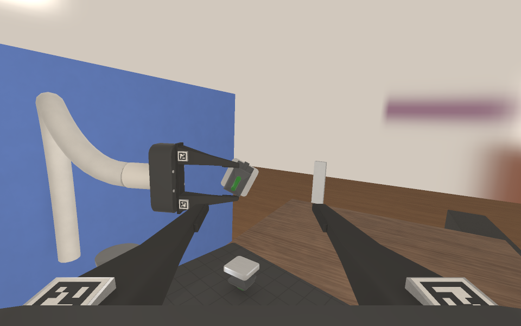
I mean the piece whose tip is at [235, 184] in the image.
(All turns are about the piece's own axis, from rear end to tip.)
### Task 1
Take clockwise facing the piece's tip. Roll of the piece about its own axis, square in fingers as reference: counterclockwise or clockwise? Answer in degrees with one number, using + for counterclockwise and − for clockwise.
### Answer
-25
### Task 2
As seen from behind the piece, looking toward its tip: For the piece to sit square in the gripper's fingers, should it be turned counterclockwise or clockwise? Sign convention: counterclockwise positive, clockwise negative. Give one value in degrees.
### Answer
-25
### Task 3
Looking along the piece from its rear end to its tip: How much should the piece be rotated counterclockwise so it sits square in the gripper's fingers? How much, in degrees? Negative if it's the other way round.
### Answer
-25
